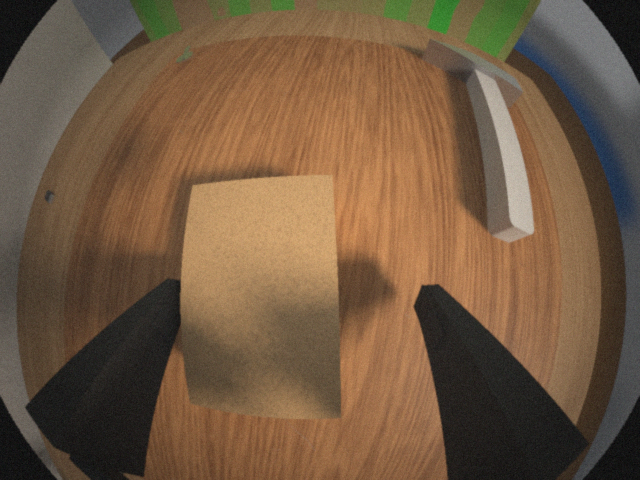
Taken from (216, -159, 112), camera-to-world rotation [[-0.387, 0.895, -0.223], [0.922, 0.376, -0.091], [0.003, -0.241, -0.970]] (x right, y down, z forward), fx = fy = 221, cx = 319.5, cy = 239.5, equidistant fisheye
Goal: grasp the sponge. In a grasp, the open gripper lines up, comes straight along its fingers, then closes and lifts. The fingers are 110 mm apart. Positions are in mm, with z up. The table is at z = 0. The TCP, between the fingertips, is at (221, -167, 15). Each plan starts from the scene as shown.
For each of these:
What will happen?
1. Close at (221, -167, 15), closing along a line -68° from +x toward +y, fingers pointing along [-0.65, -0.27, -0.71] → It's held firmly, and lifts cleanly.
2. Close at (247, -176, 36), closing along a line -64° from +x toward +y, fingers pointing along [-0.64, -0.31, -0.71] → The fingers miss it, and close on air.
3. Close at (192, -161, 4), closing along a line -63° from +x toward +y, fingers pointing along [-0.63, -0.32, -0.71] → A finger hits the sponge on the way in.
